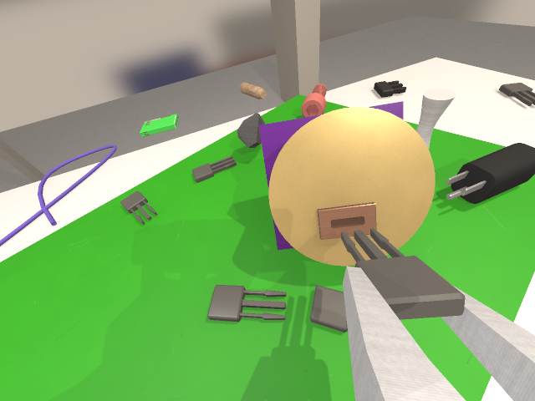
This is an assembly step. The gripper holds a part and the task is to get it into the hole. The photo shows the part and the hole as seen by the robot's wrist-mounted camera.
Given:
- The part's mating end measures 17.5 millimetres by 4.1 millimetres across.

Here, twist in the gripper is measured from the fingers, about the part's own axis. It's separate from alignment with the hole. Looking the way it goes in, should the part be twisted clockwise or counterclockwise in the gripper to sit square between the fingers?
It should be twisted clockwise in the gripper.

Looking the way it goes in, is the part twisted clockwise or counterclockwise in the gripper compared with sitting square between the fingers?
It's twisted counterclockwise in the gripper.
